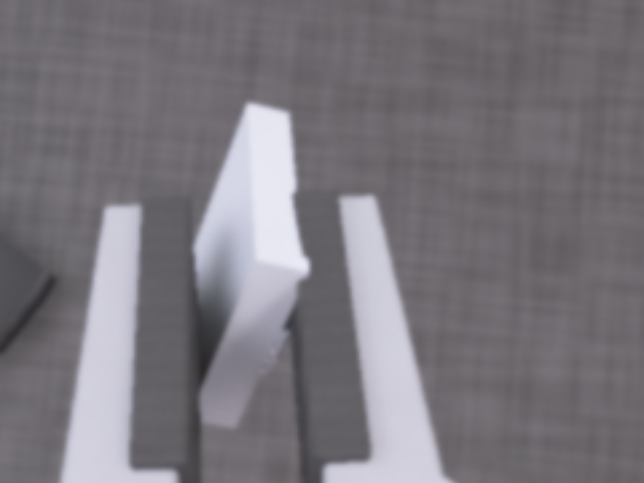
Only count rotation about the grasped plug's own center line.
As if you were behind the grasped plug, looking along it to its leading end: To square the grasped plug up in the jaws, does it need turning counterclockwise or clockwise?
Counterclockwise
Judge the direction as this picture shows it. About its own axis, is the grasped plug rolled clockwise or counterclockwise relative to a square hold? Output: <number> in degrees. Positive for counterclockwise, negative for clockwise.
-19
